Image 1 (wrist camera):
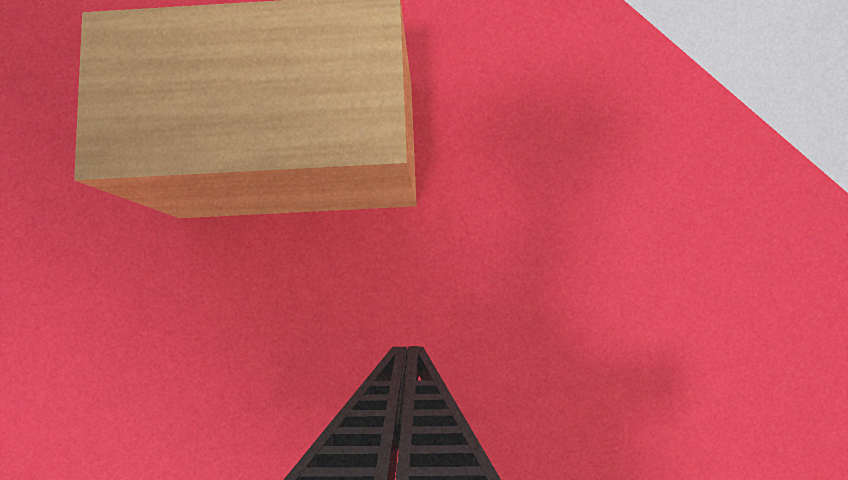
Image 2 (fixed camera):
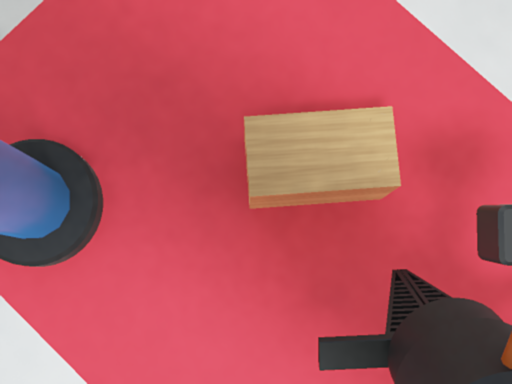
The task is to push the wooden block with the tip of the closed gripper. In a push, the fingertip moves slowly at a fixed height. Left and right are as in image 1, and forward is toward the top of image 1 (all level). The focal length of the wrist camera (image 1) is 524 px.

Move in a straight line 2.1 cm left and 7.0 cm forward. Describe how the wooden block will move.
It slides, and turns counterclockwise by about 15° (seen from above).

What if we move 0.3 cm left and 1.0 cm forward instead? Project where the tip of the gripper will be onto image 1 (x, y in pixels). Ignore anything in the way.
[397, 324]

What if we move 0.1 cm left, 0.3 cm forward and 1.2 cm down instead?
[407, 345]

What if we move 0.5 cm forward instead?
[408, 341]

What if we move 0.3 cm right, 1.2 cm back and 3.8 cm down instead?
[420, 380]

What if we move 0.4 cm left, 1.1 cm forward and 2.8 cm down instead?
[401, 317]

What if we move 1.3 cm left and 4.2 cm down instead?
[381, 347]
